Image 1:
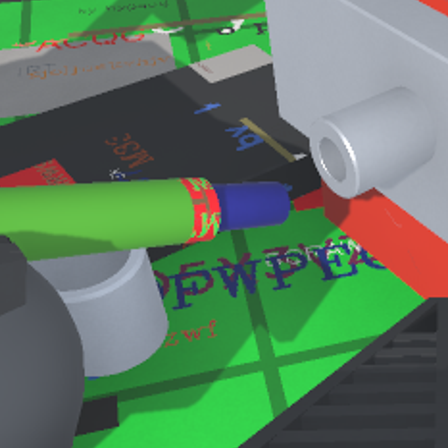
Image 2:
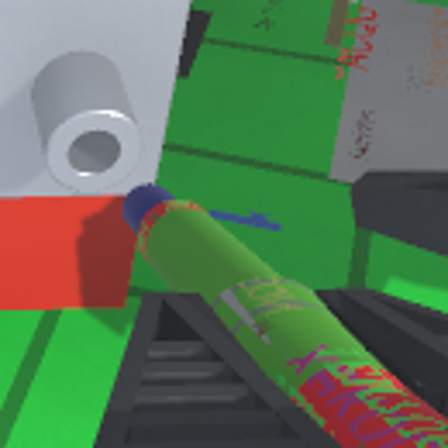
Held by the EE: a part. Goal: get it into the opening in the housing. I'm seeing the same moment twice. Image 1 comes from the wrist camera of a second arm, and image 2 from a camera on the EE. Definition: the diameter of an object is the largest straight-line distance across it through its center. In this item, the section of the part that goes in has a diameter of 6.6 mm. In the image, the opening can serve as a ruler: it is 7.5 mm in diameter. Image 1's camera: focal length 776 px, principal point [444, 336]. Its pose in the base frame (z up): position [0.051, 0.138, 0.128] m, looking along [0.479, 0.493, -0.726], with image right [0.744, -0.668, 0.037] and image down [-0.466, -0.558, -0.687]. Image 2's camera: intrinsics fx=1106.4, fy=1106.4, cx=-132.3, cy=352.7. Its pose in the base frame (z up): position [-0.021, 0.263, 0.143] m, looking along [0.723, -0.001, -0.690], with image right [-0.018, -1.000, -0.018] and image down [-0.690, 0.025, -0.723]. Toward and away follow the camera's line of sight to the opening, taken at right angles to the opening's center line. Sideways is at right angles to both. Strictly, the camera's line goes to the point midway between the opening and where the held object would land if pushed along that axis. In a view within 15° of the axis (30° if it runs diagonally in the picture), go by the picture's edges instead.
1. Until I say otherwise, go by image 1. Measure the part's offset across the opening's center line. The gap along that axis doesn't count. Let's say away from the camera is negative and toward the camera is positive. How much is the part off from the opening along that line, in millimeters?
+4 mm
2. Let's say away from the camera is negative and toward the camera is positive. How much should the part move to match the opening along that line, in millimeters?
-4 mm
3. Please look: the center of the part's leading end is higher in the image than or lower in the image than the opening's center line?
Lower
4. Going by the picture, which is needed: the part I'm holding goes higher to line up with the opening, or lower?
higher
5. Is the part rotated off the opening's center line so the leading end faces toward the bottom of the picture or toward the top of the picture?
Down
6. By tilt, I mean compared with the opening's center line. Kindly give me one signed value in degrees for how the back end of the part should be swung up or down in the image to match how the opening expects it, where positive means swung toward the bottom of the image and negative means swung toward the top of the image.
+16°
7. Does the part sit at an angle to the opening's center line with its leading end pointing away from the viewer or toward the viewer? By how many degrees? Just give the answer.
Away, 15°
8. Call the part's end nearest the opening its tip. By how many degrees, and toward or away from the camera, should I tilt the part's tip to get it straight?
15 degrees, toward the camera.
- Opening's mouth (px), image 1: [332, 160]
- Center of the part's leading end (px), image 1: [277, 203]
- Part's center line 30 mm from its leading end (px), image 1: [81, 219]
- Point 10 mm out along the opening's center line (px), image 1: [280, 182]
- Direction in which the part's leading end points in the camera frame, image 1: [0.67, -0.19, 0.72]
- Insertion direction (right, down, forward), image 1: [0.75, -0.46, 0.48]
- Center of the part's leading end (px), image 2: [146, 207]
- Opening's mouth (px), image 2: [94, 153]
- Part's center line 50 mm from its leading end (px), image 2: [286, 348]
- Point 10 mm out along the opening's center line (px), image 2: [105, 194]
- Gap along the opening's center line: 14 mm
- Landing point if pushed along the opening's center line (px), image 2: [127, 150]
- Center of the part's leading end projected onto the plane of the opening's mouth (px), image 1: [349, 170]
